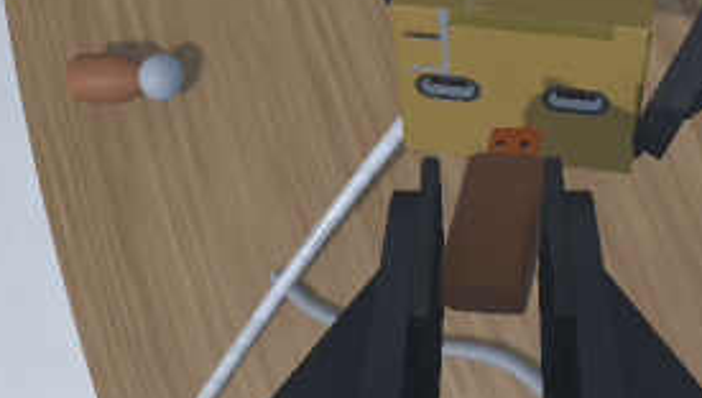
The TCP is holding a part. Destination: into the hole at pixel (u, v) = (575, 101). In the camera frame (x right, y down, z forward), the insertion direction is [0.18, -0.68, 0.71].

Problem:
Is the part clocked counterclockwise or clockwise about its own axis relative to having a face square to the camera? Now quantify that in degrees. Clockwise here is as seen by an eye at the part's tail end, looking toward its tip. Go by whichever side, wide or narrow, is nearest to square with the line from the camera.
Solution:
18.0° counterclockwise

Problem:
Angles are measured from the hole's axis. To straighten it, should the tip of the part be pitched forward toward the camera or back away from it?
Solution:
The tip should be pitched back away from the camera.

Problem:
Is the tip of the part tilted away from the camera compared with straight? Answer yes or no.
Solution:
no

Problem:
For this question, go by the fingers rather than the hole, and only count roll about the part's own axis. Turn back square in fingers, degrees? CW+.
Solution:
+11.6°

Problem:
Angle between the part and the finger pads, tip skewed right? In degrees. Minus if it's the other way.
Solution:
10.4

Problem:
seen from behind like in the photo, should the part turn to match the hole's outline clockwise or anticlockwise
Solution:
clockwise

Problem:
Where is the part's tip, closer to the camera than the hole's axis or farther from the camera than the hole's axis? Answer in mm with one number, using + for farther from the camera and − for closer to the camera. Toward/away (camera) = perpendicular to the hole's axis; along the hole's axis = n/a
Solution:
-2.4

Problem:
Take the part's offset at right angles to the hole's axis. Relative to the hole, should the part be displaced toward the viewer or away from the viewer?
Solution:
Away from the viewer

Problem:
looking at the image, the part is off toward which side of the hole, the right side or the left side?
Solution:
the left side

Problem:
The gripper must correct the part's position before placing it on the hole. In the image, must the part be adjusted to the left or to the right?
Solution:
To the right
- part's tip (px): (517, 131)
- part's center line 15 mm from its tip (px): (500, 211)
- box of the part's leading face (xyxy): [491, 126, 543, 137]
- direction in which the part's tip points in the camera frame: [0.20, -0.74, 0.64]
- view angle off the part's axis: 51.0°
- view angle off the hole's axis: 43.1°
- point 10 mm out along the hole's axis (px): (569, 144)
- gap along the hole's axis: 11.5 mm
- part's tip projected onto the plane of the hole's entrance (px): (527, 82)
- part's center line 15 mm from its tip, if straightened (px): (502, 205)
